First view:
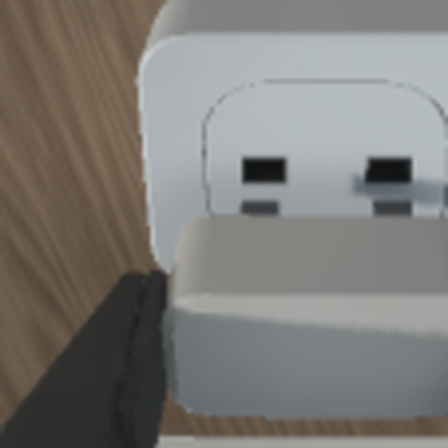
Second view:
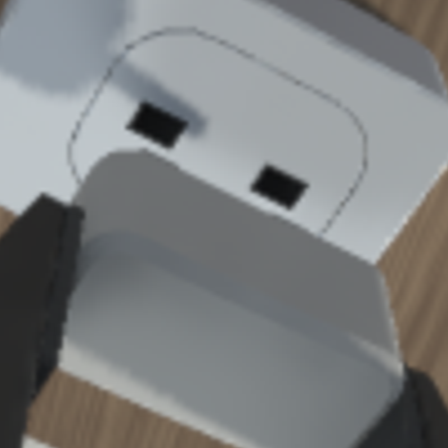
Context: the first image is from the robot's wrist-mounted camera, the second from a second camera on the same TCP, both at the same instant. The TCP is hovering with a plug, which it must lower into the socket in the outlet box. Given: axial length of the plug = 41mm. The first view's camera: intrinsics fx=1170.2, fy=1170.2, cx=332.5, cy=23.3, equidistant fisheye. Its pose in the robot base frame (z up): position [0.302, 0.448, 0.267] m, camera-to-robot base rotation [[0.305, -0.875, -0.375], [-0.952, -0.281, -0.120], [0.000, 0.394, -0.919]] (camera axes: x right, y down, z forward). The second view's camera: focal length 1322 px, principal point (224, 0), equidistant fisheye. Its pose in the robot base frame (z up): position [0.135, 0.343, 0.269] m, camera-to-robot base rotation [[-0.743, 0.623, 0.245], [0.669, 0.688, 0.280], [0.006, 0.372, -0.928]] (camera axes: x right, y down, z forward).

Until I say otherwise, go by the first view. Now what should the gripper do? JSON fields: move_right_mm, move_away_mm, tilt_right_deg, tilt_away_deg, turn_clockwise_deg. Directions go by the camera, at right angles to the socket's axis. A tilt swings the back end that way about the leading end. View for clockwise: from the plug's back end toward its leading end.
{"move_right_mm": 0.0, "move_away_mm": 0.0, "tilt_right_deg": 0, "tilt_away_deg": 0, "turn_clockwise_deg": 0}
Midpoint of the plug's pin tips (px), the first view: (326, 208)
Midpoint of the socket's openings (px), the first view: (326, 170)
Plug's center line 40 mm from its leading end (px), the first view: (324, 361)
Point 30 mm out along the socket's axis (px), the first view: (325, 268)
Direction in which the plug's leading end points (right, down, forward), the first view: [0.00, -0.40, 0.92]
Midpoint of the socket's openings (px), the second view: (218, 157)
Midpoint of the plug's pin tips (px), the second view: (218, 198)
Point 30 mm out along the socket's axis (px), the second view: (219, 261)
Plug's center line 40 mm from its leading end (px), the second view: (220, 362)
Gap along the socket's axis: 0.0127 m
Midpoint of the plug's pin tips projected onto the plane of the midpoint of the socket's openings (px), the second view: (218, 157)
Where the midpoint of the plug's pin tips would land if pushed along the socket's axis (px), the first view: (326, 170)
